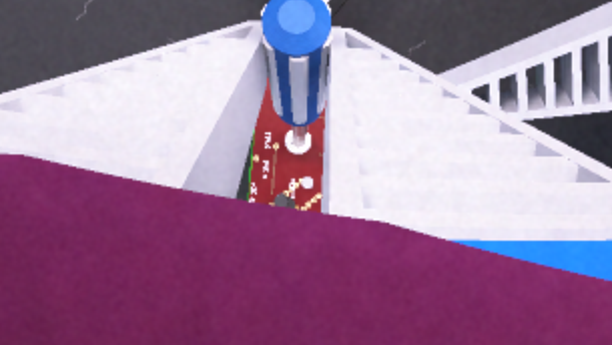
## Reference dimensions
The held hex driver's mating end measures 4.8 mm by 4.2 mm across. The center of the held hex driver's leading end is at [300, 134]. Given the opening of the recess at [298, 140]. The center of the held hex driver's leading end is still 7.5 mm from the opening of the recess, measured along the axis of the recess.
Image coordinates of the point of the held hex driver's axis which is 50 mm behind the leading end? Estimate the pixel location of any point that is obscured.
[298, 100]

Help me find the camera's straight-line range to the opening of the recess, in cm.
25.7 cm

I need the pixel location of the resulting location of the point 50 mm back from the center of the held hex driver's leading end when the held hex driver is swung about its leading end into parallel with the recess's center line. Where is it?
[297, 133]

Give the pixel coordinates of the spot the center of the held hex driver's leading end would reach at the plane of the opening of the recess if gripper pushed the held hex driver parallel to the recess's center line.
[300, 134]

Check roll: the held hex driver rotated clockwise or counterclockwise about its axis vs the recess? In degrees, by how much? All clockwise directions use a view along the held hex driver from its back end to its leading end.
Unclear from this view: somewhere between 17° clockwise and 15° counterclockwise. A closer look or another angle would help.

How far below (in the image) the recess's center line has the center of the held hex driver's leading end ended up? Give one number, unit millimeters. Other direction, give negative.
-2

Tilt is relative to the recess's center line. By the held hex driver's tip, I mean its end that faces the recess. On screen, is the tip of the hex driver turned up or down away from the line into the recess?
down

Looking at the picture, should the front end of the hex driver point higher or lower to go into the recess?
higher
